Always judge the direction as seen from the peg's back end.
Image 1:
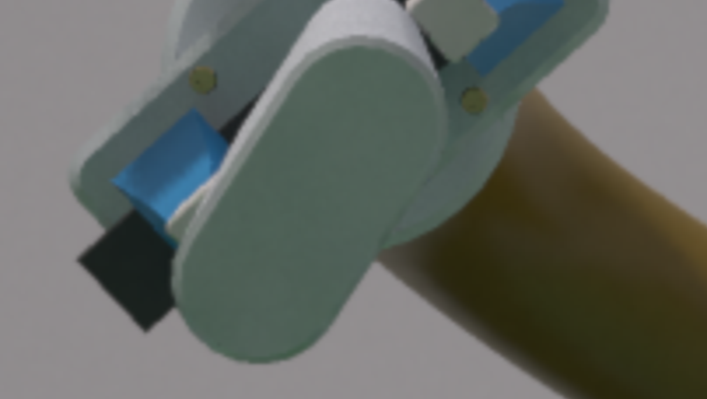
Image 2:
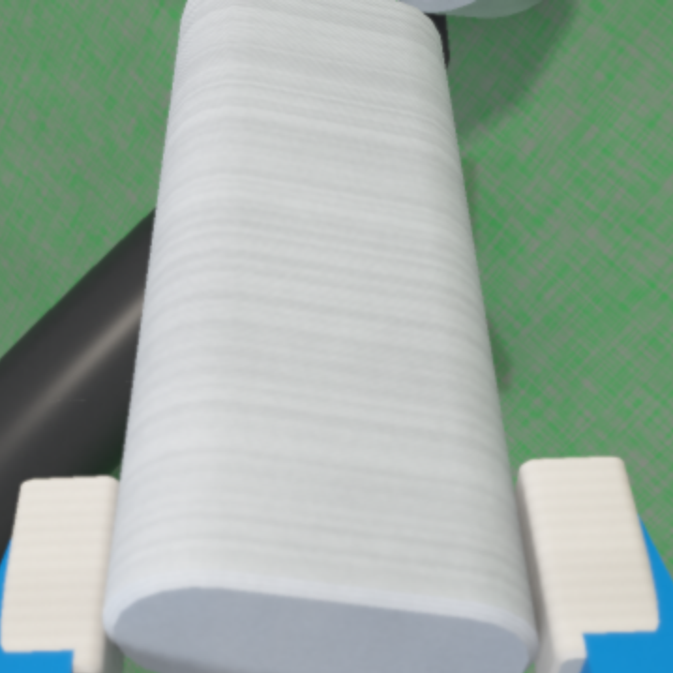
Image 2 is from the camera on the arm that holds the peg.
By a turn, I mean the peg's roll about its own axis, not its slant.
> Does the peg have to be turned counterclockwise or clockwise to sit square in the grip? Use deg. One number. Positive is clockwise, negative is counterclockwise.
-15.0

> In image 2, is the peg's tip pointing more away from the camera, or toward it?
away

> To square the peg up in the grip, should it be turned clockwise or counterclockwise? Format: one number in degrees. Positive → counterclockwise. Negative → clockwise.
15.0
